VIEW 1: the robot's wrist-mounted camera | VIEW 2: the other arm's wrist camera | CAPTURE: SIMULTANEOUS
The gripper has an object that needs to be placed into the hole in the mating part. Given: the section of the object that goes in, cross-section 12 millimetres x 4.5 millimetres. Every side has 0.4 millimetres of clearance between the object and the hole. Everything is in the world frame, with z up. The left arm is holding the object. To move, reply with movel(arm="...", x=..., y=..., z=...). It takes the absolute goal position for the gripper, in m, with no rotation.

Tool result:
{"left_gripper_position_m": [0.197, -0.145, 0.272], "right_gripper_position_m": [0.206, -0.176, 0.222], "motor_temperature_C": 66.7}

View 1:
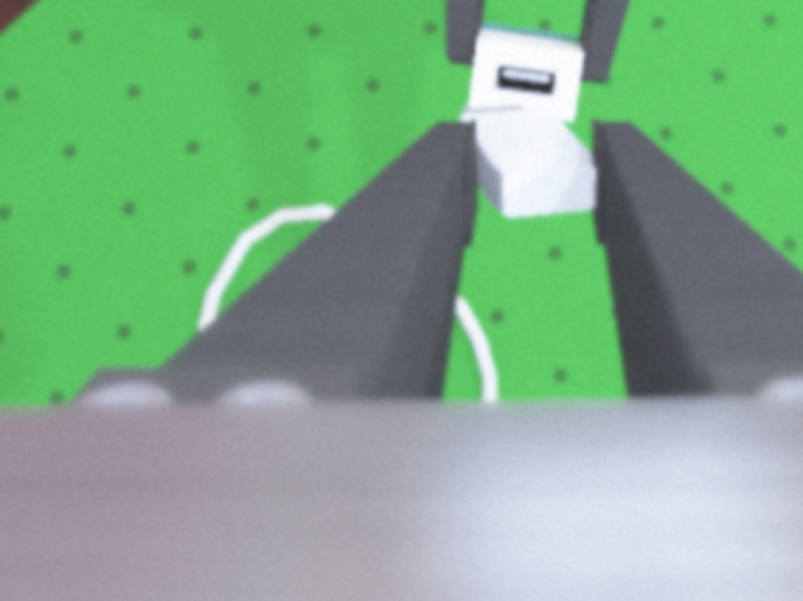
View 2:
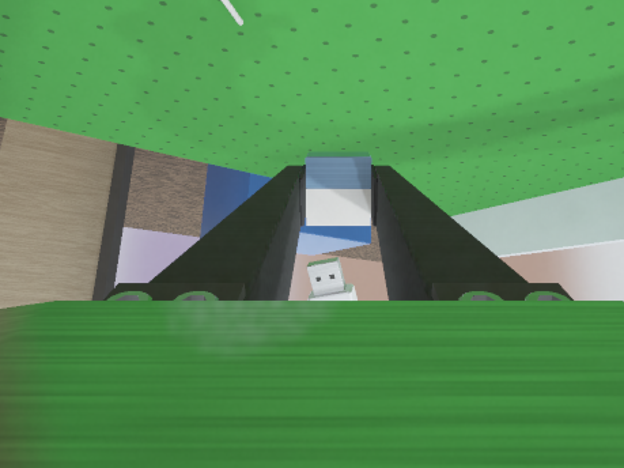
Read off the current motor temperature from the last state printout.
66.7 C
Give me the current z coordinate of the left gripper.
0.272 m
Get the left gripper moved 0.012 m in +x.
movel(arm="left", x=0.209, y=-0.145, z=0.272)
